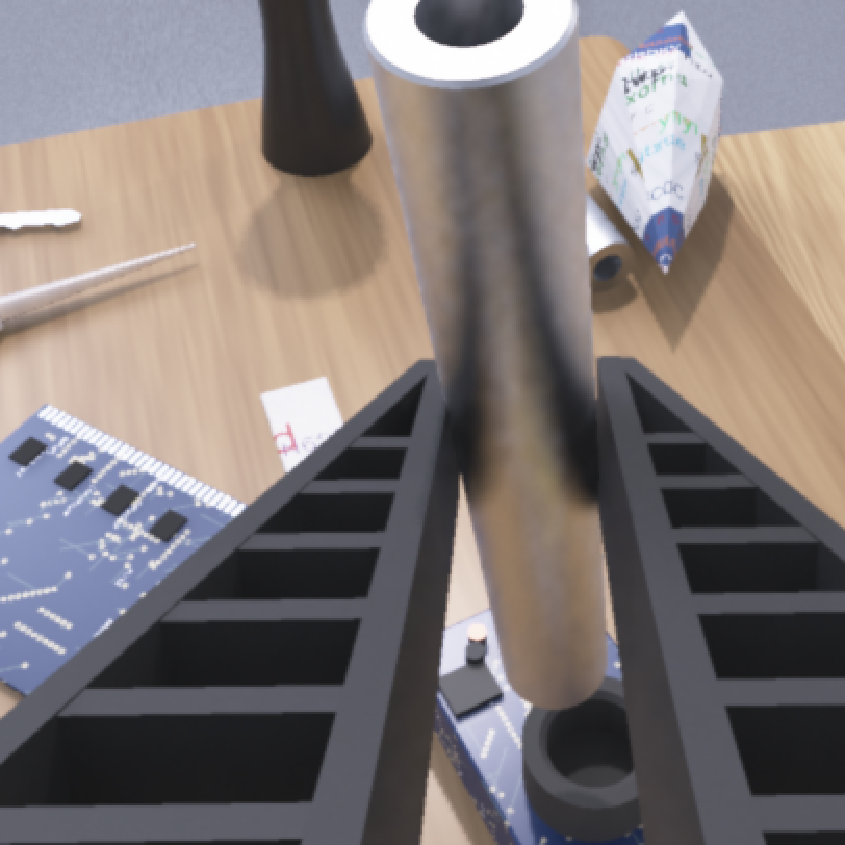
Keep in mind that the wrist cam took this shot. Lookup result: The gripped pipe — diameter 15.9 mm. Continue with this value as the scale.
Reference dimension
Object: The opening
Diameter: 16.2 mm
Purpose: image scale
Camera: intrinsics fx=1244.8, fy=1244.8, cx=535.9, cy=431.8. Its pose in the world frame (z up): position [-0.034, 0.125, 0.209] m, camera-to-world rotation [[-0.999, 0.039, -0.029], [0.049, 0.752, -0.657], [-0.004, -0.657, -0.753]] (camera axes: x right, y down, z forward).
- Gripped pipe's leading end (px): (555, 659)
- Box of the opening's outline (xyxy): [546, 695, 642, 784]
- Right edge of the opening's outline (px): (643, 741)
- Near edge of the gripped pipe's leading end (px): (553, 709)
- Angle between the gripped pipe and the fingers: 53.9°
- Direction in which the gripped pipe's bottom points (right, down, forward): [0.07, 0.56, 0.83]
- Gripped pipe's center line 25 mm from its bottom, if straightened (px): (556, 563)
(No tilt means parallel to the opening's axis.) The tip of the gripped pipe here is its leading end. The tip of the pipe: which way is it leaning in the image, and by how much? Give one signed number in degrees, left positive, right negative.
-3.2°
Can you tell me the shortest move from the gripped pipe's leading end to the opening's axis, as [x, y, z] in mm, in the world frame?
[-6.7, 0.4, 0.0]
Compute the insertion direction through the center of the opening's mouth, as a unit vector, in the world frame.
[0.00, 0.00, -1.00]
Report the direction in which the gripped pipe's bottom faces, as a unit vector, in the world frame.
[-0.07, -0.12, -0.99]
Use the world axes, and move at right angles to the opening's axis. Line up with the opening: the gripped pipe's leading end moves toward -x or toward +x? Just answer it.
-x
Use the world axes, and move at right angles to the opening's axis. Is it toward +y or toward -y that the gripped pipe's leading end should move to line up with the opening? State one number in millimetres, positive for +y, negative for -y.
0.4
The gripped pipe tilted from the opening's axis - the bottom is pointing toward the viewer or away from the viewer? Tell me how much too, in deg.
7.2° away
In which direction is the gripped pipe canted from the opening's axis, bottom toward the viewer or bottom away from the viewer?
Away
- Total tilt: 7.9°
